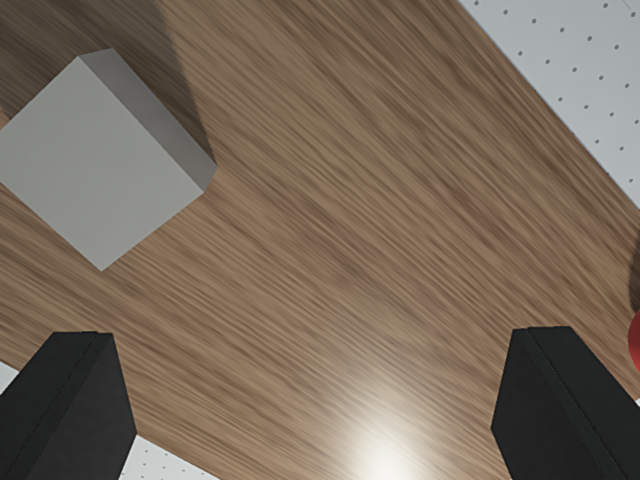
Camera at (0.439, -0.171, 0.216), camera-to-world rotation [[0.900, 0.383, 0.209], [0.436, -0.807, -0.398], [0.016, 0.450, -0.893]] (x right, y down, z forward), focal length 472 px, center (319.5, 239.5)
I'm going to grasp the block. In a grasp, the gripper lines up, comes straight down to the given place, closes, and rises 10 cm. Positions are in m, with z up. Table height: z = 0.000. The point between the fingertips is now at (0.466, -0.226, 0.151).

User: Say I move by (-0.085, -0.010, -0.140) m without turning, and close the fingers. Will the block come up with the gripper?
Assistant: No

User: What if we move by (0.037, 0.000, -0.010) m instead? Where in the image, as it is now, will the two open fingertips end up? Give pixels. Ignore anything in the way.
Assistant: (311, 404) and (621, 400)

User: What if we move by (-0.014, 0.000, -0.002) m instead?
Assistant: (52, 352) and (431, 347)
